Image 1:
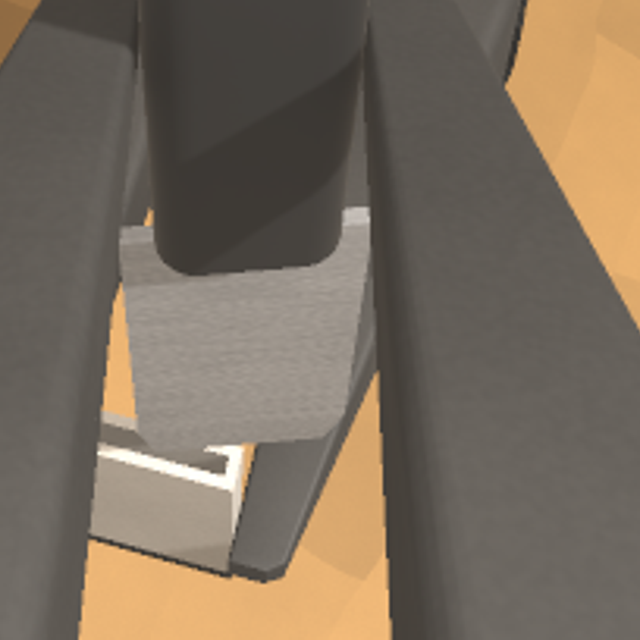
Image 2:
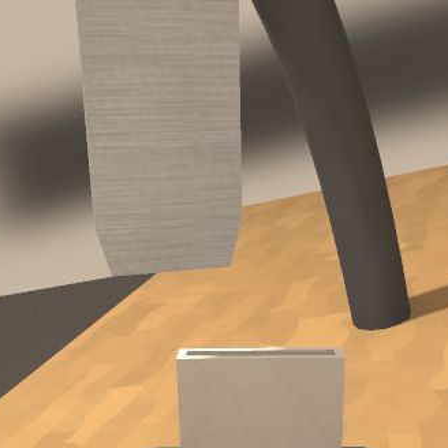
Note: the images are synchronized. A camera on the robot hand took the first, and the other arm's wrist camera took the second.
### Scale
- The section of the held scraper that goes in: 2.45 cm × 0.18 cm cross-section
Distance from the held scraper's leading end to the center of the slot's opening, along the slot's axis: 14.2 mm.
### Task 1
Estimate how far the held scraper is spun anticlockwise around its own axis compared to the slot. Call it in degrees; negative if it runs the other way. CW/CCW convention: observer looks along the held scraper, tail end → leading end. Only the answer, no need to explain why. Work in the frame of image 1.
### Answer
20
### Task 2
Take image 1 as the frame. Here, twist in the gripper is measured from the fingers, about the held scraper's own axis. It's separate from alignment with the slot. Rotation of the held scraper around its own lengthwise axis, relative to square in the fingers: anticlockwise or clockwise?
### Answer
Anticlockwise
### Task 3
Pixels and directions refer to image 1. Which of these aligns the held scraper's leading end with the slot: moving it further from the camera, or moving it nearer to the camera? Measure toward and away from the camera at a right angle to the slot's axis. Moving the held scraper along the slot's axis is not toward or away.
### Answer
Further
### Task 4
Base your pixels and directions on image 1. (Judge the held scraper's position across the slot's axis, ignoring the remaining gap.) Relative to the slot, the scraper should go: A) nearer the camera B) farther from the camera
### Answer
B
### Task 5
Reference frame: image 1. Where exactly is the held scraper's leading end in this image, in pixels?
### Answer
(239, 441)
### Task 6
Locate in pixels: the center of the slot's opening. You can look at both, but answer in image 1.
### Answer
(132, 440)
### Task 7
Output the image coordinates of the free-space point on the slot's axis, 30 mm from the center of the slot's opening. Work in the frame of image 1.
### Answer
(122, 346)
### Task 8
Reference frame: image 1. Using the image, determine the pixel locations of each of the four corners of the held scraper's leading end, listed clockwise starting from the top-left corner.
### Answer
(156, 445), (321, 430), (323, 437), (157, 452)
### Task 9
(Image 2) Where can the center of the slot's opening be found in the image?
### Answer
(260, 353)
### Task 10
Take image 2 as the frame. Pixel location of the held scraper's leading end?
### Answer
(172, 270)
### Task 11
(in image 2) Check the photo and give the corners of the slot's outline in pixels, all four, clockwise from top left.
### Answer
(187, 351), (333, 349), (335, 354), (185, 356)
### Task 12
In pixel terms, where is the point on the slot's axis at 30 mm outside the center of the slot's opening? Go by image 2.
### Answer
(258, 172)
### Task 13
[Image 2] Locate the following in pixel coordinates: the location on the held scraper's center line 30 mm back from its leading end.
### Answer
(162, 78)
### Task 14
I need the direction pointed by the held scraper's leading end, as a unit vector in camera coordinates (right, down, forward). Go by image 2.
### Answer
[0.03, 0.94, 0.33]
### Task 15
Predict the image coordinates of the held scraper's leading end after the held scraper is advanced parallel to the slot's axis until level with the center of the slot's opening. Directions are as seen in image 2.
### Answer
(176, 351)
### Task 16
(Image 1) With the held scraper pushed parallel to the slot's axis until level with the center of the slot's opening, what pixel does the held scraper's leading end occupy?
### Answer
(238, 481)
